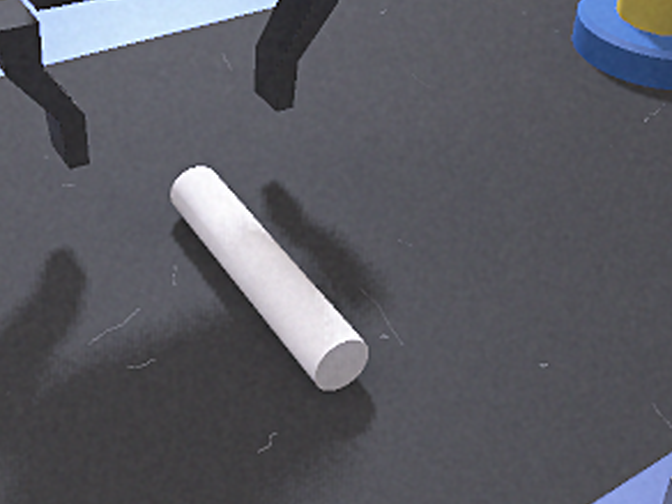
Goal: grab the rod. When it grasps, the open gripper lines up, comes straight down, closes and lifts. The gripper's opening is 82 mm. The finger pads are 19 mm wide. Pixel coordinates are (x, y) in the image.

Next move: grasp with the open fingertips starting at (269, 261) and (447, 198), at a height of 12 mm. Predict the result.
A finger hits the rod on the way in.
